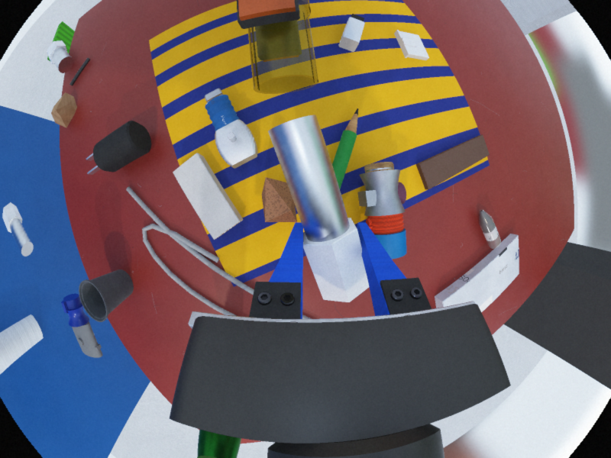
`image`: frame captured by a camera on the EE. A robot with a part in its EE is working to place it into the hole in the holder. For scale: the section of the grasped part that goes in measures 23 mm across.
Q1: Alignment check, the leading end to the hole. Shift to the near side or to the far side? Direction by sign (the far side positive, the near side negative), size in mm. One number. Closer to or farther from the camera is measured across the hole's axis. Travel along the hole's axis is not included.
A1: -1.8
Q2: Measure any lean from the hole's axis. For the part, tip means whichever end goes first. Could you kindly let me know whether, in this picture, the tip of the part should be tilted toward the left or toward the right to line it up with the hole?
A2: The tip should be tilted toward the right.
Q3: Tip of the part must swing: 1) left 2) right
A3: 2
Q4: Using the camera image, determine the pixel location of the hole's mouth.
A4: [286, 85]
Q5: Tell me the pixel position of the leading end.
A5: [292, 123]
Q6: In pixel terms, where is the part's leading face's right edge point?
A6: [315, 115]
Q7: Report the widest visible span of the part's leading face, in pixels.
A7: 50 px
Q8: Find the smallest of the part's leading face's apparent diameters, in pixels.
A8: 5 px
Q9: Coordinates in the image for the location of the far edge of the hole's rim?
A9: [287, 91]
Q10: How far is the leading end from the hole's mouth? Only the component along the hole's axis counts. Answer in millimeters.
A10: 18.3 mm
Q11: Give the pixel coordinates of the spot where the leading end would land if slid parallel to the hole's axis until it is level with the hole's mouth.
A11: [287, 86]
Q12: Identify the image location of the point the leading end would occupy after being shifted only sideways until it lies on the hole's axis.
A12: [290, 123]
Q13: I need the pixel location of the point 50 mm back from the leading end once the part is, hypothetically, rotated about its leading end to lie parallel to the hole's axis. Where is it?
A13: [304, 225]
